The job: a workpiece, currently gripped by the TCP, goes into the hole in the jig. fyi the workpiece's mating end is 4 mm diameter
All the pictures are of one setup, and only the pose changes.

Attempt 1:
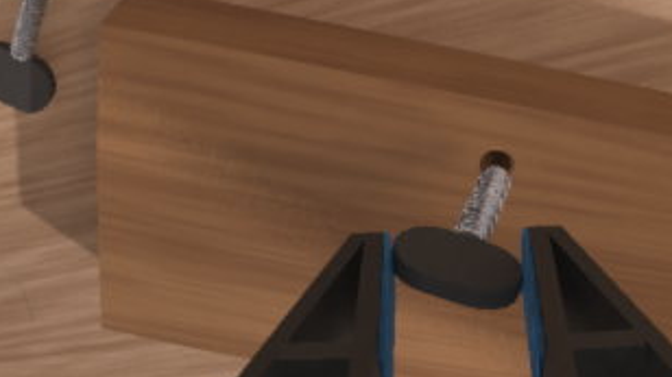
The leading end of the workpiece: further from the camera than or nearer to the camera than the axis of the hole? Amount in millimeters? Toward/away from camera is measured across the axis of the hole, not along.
Nearer, 5 mm
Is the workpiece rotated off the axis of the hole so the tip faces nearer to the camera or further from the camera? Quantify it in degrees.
Further, 10 degrees
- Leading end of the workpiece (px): (495, 180)
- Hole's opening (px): (496, 165)

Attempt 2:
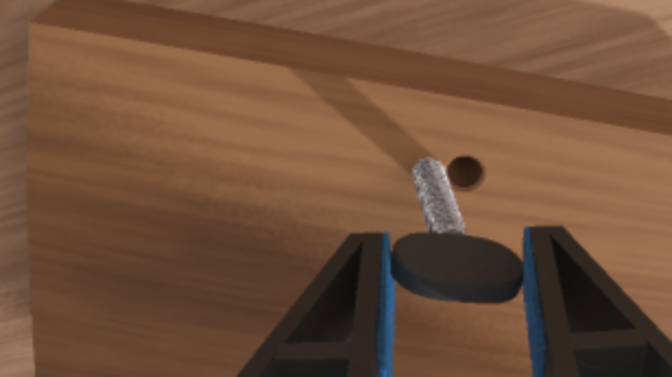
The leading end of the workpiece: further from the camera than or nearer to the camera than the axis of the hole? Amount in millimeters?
Nearer, 1 mm
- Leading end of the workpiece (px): (428, 171)
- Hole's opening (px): (464, 173)

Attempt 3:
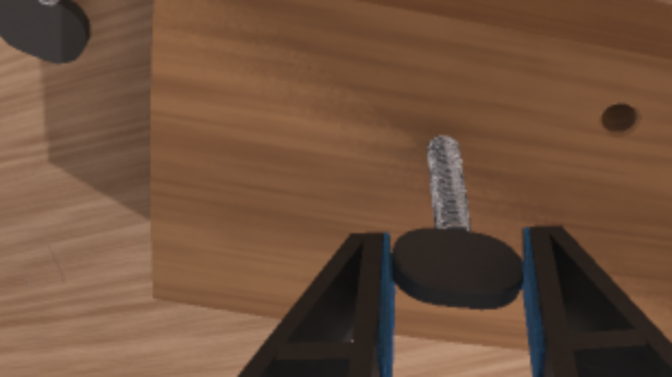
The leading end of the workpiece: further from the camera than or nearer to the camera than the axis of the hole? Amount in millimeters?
0 mm
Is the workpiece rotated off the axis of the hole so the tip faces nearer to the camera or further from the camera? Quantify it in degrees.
Further, 6 degrees
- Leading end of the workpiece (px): (442, 148)
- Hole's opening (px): (619, 120)

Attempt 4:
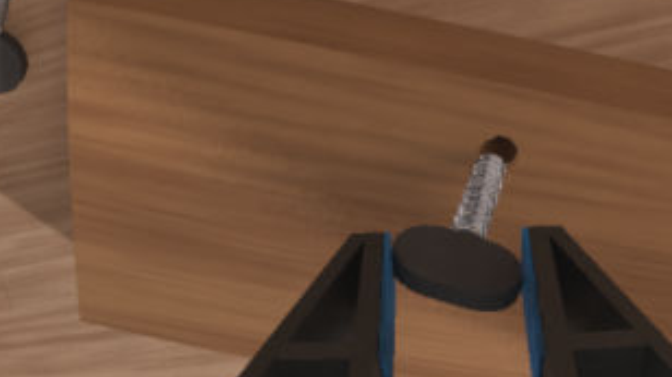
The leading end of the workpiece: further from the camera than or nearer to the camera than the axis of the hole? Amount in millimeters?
0 mm
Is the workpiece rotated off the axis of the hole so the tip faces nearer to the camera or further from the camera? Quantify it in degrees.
Further, 7 degrees
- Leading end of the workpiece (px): (490, 167)
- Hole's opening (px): (499, 153)

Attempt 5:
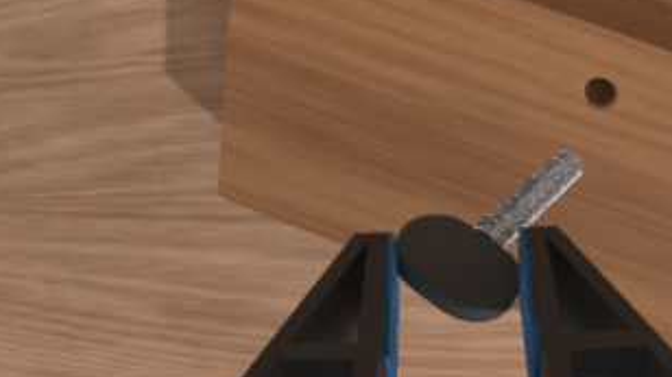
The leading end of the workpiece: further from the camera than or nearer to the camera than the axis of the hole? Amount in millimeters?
Nearer, 2 mm
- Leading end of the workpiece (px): (568, 164)
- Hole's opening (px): (599, 93)

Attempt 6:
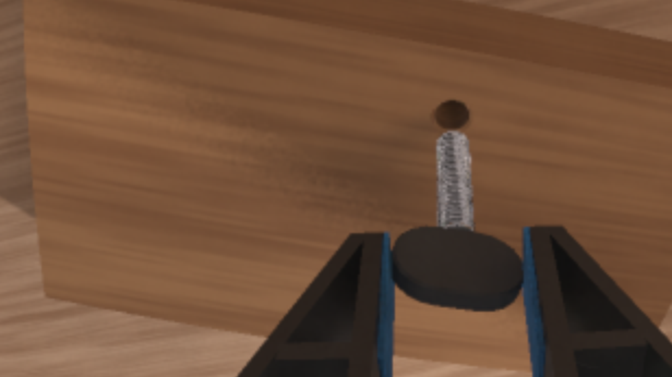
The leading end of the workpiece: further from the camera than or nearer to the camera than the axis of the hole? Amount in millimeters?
0 mm
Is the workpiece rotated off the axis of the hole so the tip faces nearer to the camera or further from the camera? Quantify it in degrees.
0 degrees
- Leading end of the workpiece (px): (452, 143)
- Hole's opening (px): (451, 117)

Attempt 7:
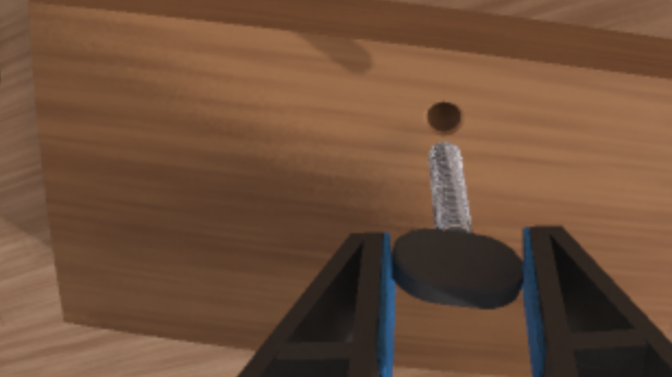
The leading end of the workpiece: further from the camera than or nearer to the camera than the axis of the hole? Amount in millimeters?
0 mm
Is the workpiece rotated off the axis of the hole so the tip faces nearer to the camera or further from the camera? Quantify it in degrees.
0 degrees
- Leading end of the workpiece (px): (444, 154)
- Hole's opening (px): (443, 118)

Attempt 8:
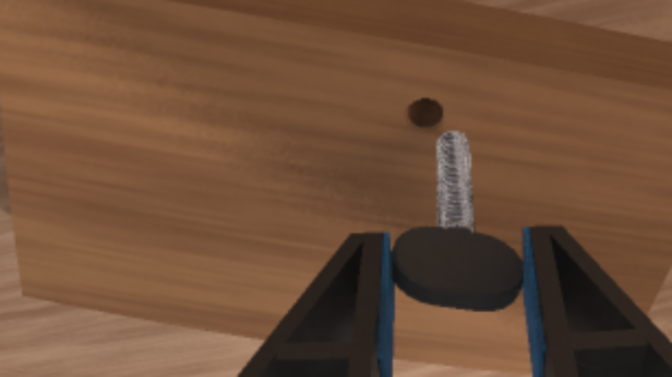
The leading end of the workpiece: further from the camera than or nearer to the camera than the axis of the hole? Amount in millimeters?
Further, 1 mm
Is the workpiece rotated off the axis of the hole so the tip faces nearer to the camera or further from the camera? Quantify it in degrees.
0 degrees
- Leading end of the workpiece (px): (452, 143)
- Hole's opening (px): (425, 115)
